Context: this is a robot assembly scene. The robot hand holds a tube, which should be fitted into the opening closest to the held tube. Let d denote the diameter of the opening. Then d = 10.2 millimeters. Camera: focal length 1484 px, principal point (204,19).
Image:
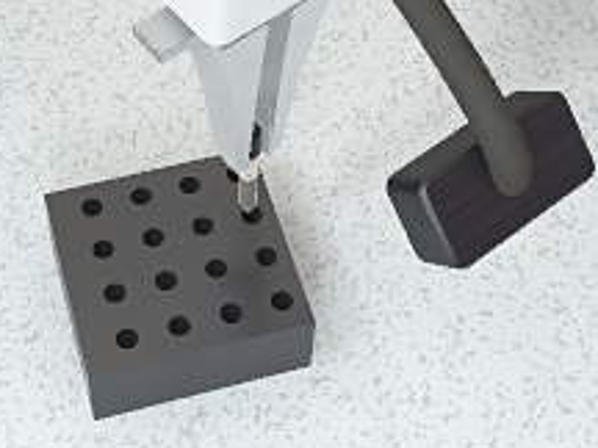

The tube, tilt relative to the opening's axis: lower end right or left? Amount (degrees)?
0°
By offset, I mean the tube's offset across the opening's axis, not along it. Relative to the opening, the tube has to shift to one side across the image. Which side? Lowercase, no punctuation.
right
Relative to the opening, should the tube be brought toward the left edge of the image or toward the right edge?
It should be brought toward the right edge.
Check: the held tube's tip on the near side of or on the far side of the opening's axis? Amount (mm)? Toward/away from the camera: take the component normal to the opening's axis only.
0.8 mm to the far side
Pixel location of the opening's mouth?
(251,214)
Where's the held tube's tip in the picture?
(247,210)
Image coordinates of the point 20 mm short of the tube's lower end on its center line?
(248,186)
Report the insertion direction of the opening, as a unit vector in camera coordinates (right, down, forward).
[0.00, 0.65, 0.76]
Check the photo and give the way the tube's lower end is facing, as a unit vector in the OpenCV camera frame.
[0.00, 0.65, 0.76]
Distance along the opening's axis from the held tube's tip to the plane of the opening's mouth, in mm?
2.1 mm
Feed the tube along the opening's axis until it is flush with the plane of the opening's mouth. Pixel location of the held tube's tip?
(247,212)
